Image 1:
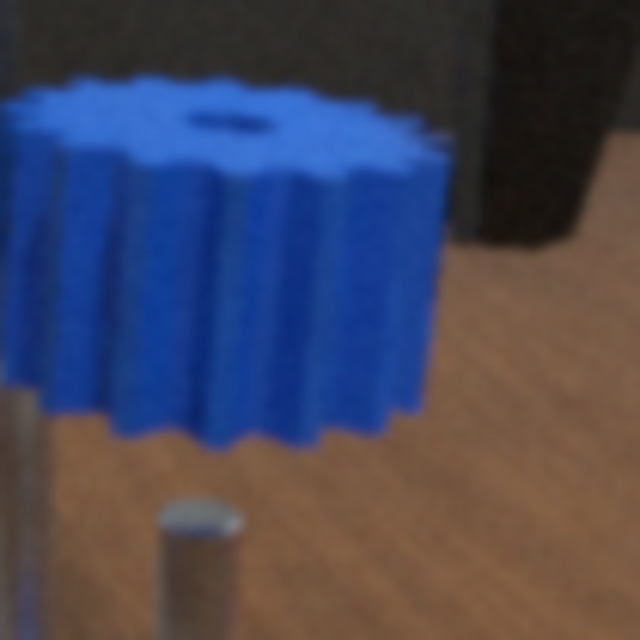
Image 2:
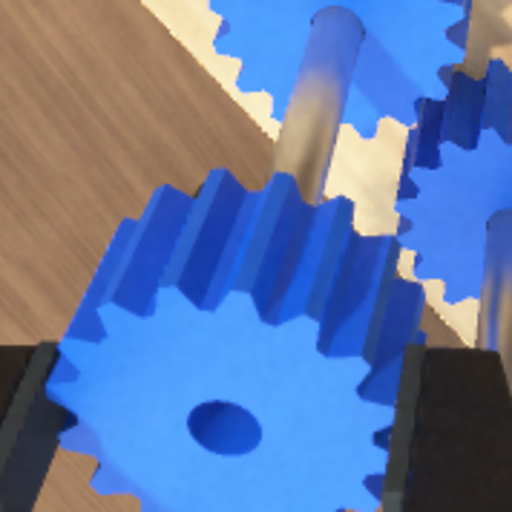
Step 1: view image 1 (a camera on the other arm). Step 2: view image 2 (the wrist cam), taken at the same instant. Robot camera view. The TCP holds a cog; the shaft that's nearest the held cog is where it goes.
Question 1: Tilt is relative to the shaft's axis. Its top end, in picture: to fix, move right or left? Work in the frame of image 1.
left
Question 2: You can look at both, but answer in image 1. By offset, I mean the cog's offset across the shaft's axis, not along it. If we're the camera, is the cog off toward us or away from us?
away from us
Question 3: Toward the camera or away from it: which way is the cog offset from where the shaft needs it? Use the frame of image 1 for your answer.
Away
